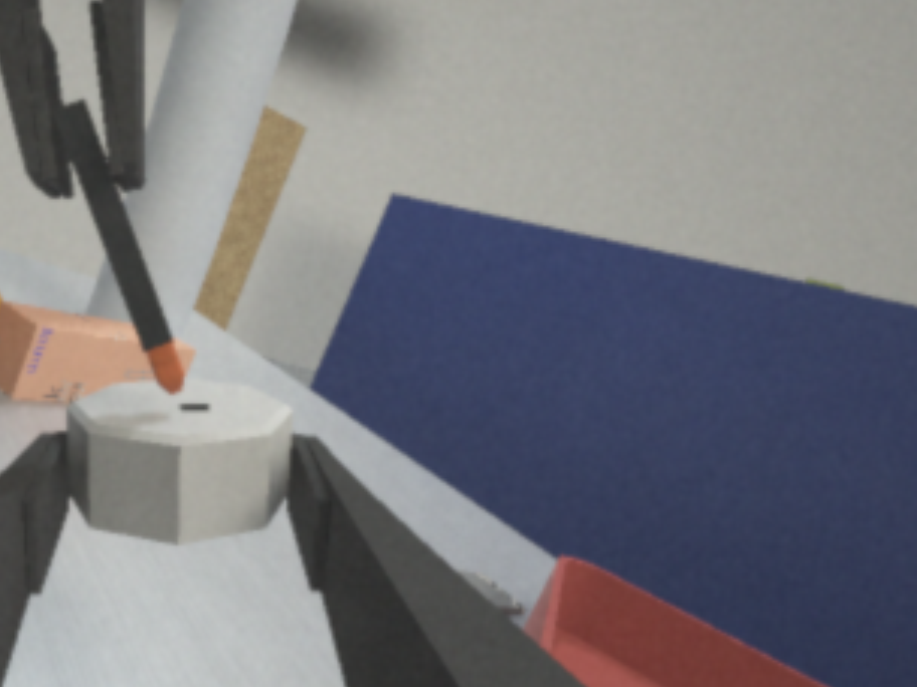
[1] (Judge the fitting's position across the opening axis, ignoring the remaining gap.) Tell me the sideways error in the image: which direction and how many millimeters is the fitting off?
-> Left, 3.3 mm
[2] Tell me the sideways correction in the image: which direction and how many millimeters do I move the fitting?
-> Right, 3.3 mm
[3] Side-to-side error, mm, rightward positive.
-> -3.3 mm
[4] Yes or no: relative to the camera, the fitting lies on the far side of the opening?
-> No
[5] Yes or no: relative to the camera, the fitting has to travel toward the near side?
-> No
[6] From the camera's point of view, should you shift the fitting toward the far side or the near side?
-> The far side
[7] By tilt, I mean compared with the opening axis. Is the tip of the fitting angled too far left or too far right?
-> Too far right
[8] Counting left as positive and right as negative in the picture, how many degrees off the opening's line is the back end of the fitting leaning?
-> 21°
